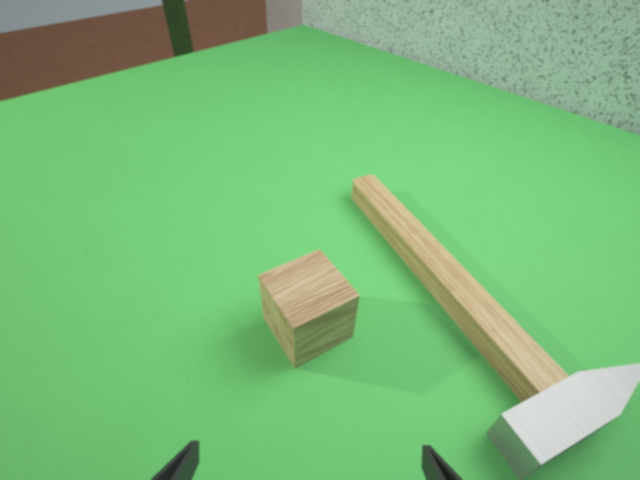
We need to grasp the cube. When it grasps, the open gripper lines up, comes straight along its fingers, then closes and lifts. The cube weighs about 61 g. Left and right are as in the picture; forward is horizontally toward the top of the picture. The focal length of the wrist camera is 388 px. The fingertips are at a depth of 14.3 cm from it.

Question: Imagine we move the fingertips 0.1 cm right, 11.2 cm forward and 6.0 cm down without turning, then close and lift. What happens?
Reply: It's held firmly, and lifts cleanly.
